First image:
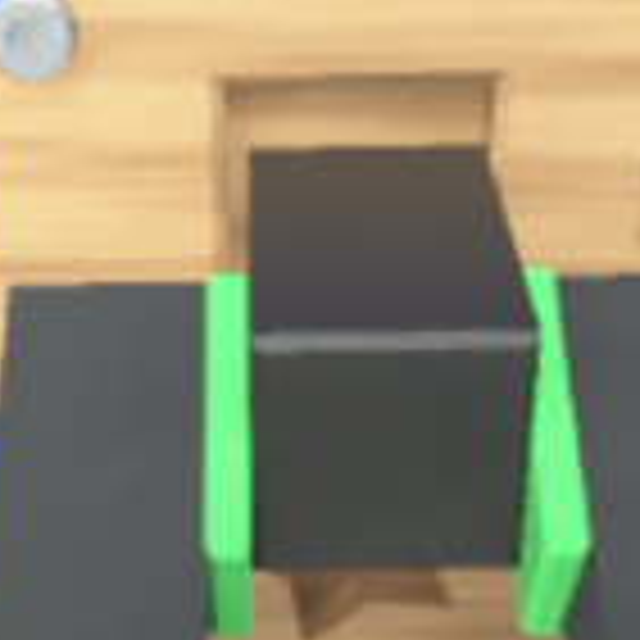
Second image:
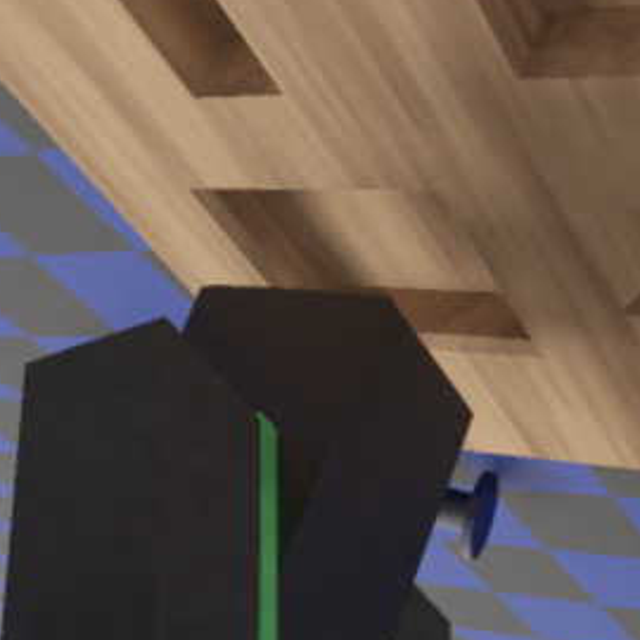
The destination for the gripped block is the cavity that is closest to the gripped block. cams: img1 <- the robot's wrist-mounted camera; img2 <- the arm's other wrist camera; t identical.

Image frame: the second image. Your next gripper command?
It's lined up and straight, so push it straight in.
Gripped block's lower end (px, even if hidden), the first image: (361, 249)
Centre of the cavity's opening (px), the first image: (356, 212)
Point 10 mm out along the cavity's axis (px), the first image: (364, 275)
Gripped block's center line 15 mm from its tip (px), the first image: (376, 356)
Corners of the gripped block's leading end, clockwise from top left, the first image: (256, 153), (472, 148), (460, 339), (258, 342)
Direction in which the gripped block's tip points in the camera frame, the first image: [0.03, -0.55, 0.83]
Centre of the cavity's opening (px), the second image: (369, 274)
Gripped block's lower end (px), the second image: (342, 343)
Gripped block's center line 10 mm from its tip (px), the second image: (294, 465)
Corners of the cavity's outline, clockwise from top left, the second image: (204, 196), (431, 198), (528, 350), (318, 335)
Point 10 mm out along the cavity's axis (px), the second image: (322, 392)
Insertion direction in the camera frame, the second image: [0.35, -0.89, 0.29]
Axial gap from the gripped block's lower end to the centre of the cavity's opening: 5.9 mm
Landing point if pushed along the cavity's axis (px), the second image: (369, 274)
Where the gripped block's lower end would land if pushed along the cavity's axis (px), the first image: (356, 213)
